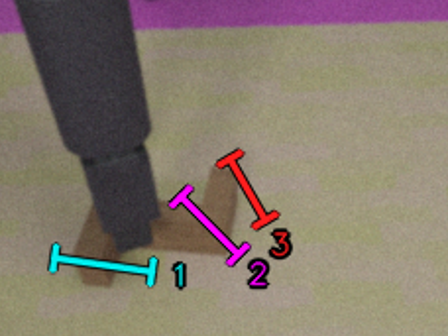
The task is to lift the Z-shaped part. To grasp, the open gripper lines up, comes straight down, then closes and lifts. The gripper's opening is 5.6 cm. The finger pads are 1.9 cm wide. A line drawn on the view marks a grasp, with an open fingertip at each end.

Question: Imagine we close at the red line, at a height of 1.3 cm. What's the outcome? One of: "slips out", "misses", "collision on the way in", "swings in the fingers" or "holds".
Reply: slips out
